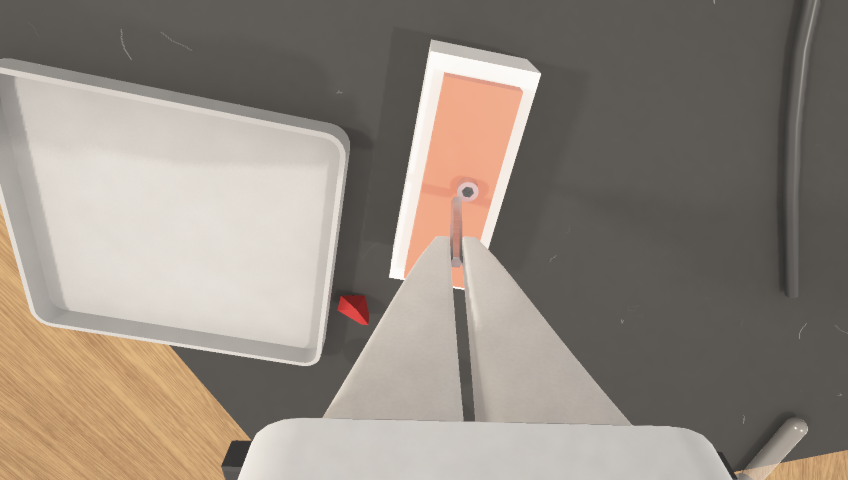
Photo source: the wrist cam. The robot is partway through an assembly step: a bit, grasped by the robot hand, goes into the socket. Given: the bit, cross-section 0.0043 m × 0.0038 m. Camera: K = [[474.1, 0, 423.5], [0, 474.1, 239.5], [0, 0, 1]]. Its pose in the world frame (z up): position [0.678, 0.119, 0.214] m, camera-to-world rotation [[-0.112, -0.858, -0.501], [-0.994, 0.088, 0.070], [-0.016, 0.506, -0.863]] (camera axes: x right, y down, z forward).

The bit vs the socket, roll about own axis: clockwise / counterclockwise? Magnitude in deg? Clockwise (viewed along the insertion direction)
Counterclockwise, 9.8 degrees
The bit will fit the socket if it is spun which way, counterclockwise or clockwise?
clockwise
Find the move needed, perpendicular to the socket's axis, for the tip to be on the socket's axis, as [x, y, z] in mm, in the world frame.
[3.2, -4.7, 0.0]
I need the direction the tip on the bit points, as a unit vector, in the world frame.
[-0.01, -0.05, -1.00]
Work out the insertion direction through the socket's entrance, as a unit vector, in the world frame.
[0.00, 0.00, -1.00]
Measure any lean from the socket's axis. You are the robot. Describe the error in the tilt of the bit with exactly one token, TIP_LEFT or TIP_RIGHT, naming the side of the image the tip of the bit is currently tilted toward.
TIP_RIGHT
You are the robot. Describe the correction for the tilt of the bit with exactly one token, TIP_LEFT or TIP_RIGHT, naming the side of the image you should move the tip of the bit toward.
TIP_LEFT
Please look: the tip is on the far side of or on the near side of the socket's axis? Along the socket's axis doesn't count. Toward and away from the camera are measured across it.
Far side
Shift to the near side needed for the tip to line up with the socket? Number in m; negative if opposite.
0.003
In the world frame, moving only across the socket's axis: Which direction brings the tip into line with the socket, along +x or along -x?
+x
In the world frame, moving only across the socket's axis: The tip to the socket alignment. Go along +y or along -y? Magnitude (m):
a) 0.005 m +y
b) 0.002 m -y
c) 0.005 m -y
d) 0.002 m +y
c
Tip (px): (456, 200)
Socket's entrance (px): (467, 192)
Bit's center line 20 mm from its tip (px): (456, 224)
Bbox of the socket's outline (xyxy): [461, 186, 473, 197]
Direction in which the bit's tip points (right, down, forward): [0.06, -0.50, 0.87]
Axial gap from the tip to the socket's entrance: 0.000 m
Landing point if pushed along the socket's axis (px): (456, 200)
